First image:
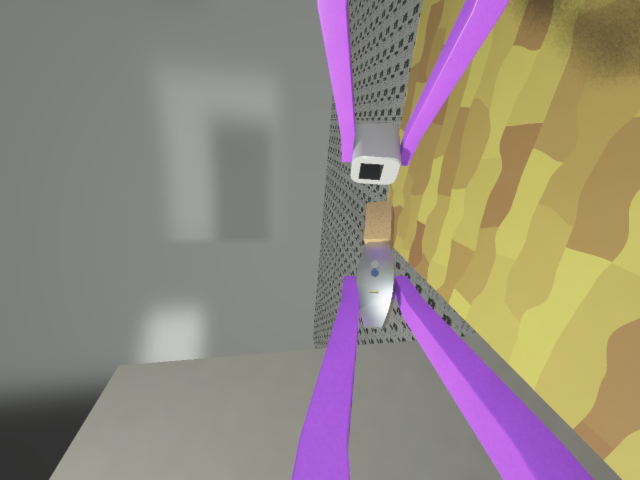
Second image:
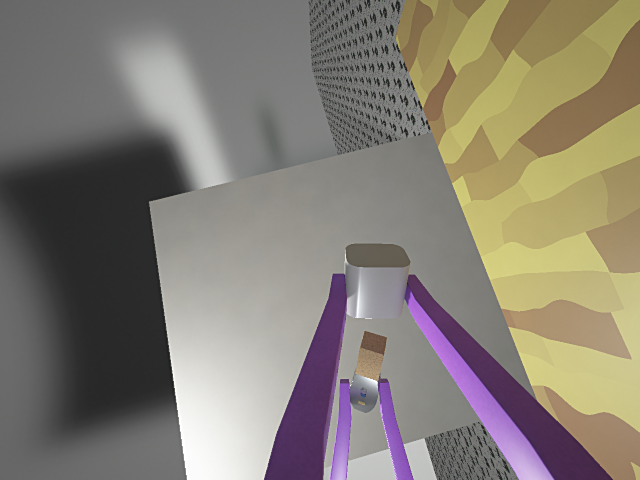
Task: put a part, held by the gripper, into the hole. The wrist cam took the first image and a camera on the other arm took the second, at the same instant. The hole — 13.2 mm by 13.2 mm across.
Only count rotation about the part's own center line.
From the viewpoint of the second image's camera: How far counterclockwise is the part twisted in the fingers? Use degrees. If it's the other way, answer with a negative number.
-17
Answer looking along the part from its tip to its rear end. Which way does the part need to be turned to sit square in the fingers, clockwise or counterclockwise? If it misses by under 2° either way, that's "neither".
Counterclockwise
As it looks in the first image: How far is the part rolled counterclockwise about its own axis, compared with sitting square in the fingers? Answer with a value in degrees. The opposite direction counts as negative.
17
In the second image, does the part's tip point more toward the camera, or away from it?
Toward
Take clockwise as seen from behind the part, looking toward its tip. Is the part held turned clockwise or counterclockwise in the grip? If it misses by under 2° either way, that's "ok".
Counterclockwise
